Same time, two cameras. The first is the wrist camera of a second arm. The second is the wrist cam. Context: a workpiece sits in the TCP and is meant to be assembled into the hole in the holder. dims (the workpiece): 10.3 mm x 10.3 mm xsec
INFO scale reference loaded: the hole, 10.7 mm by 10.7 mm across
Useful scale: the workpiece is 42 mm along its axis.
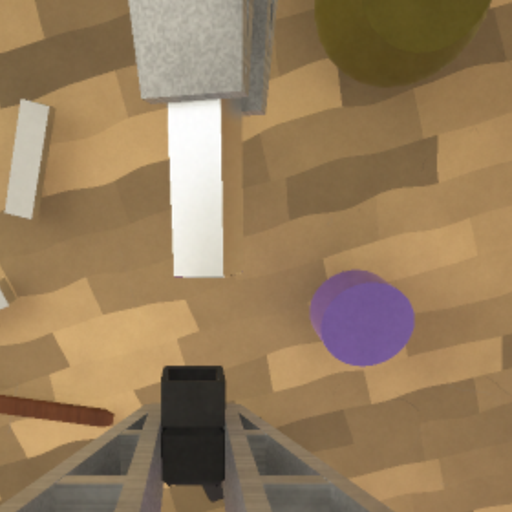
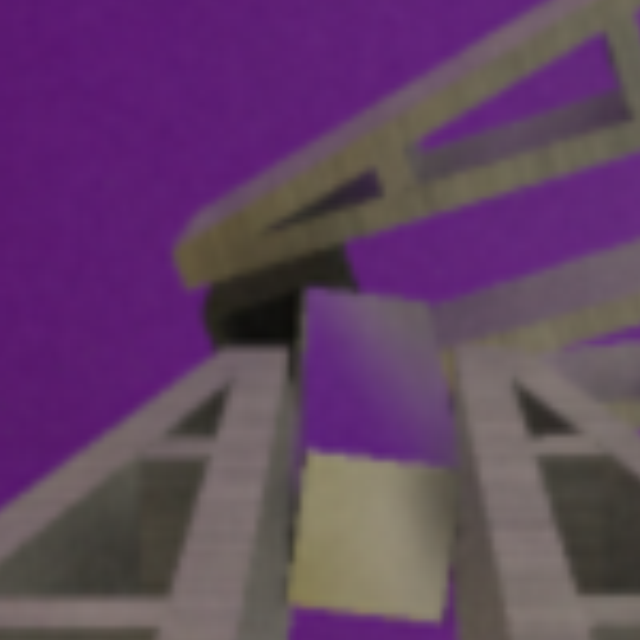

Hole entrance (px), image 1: (193, 373)
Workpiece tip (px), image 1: (209, 274)
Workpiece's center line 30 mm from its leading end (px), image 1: (205, 113)
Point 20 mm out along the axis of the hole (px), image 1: (193, 282)
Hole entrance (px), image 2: (287, 350)
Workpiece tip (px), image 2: (358, 352)
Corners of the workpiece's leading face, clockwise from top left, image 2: (306, 286), (427, 301), (410, 417), (290, 403)
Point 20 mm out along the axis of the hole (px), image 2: (277, 410)
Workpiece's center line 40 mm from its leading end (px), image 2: (374, 528)
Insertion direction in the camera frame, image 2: [0.01, -0.15, 0.99]
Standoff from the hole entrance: 22 mm
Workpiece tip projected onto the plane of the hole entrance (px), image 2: (359, 292)
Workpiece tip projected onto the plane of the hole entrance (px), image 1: (209, 384)

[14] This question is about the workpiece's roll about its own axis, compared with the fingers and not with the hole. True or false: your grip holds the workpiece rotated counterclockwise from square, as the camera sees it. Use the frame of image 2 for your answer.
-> False

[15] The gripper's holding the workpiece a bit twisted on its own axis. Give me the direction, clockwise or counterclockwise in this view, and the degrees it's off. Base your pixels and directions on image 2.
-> Clockwise, 8.1°

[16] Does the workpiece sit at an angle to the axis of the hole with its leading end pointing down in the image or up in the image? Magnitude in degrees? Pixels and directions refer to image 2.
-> Up, 1.3 degrees

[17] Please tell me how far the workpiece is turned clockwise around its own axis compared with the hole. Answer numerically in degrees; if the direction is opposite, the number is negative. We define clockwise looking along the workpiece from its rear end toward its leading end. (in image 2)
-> 26.1

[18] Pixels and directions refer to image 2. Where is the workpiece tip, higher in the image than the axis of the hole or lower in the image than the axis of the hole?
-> Higher

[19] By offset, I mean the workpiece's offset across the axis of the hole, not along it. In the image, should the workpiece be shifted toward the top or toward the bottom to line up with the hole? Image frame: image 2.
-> Toward the bottom

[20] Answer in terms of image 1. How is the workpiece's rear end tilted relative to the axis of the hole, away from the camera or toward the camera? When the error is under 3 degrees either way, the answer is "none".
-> none

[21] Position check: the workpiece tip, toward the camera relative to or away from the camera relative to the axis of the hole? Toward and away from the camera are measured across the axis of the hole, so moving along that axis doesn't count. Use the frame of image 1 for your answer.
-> Toward

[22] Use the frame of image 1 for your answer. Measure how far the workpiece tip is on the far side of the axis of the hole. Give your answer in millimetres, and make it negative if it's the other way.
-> -8
